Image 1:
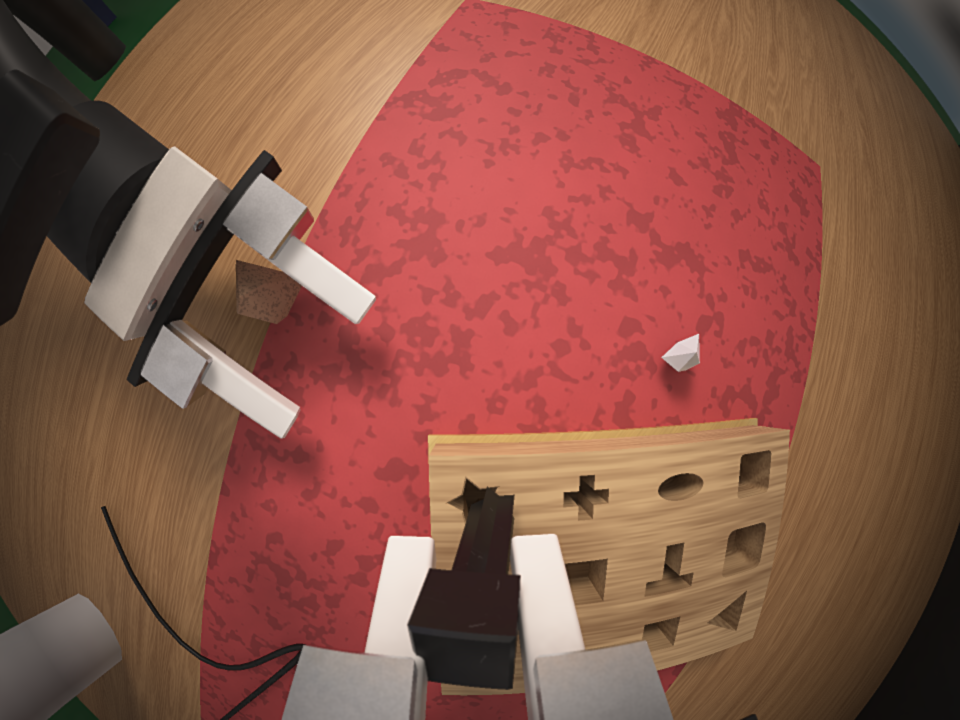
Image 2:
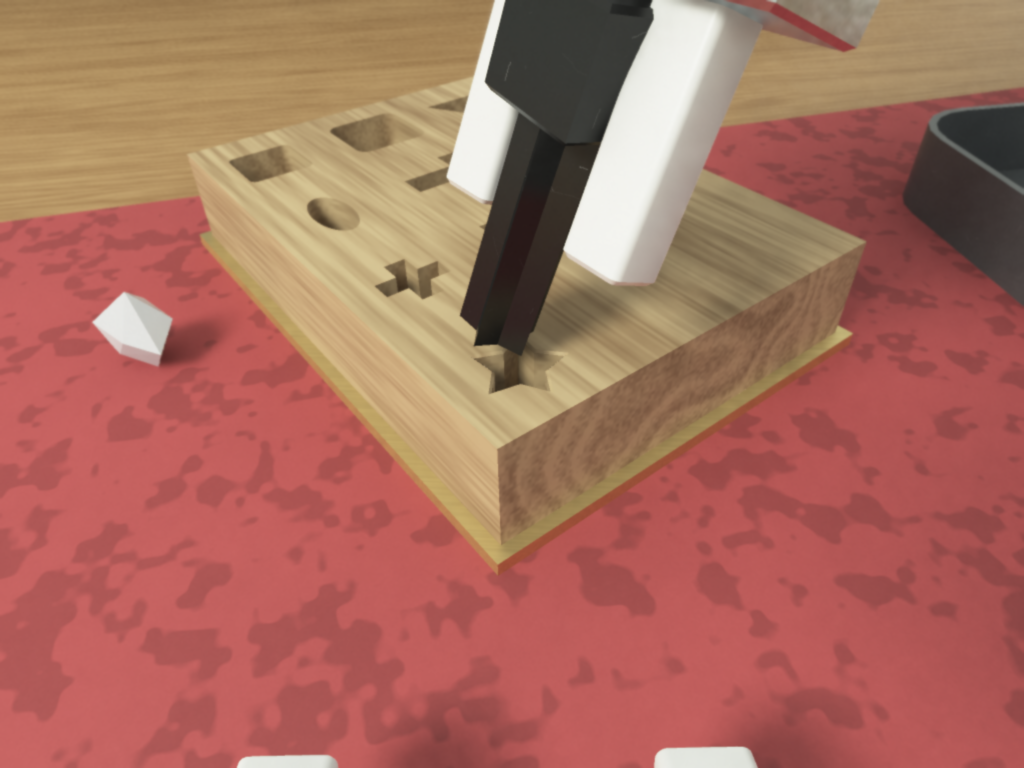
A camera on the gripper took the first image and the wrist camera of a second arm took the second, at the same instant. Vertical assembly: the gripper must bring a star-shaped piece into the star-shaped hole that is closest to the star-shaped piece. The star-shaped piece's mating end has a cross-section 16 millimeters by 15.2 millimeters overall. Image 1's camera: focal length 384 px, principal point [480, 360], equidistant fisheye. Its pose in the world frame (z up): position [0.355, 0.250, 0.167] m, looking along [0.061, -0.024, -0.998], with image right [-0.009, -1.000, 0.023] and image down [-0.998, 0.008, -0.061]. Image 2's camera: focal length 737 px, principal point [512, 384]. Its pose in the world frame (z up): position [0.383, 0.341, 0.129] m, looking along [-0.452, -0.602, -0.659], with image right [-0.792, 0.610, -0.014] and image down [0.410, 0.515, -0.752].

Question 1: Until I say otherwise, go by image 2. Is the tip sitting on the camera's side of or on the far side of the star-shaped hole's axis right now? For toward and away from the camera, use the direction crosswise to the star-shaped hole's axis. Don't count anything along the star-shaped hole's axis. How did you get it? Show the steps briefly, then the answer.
Image 2: tip at [497, 331], star-shaped hole at [519, 364]
Image 1: tip at [495, 505], star-shaped hole at [475, 503]
Let g be the gap along the axis, d the offset away from image 2's camera, and s the offset to the right in image 2
s ≈ -4.5 mm
In image 2 it looks 7.0 mm out along the axis: 0.77 g + 0.64 d + 0.01 s = 7.0
In image 1 it looks 6.8 mm across the axis (right is positive): 0.79 d - 0.62 s = 6.8
Solving: g = 4.9 mm, d = 5.1 mm
Answer: Far side
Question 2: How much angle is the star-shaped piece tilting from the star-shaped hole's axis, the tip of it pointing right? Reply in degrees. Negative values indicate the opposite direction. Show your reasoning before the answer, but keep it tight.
Tip at [497, 331]
50 mm back along its center line: [577, 92]
If it were straight, that would be at [488, 82]
The difference has a component of 88.9 px right
At about 6.15 px/mm, that's 88.9 / 6.15 = 14.5 mm
Its tail end leans asin(14.5 / 50) = 17° that way, so its tip points left
Answer: -17
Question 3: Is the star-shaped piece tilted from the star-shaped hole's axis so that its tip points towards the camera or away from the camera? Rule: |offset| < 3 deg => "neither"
neither
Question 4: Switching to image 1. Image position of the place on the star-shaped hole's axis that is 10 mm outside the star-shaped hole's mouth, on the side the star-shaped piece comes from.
[475, 512]
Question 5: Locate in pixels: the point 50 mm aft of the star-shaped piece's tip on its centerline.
[473, 611]
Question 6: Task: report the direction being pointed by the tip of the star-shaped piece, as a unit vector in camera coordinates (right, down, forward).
[0.13, -0.18, 0.97]
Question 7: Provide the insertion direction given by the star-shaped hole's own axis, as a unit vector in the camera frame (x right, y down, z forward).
[-0.02, 0.06, 1.00]
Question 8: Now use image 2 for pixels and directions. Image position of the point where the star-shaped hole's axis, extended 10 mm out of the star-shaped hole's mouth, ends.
[519, 325]
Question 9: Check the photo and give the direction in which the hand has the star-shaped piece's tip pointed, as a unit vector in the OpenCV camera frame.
[-0.28, 0.74, 0.62]
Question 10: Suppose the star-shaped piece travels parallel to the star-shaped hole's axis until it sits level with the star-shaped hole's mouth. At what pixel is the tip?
[497, 349]
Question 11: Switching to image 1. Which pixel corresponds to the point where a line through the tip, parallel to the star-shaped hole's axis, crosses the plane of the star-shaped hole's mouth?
[494, 501]
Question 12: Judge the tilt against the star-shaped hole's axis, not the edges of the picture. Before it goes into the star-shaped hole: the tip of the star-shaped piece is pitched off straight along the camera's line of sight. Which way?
Toward the lens
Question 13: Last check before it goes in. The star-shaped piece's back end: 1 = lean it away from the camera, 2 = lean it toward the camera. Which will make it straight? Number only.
2
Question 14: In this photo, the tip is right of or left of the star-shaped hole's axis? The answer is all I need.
Right
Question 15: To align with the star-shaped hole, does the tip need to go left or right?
Left
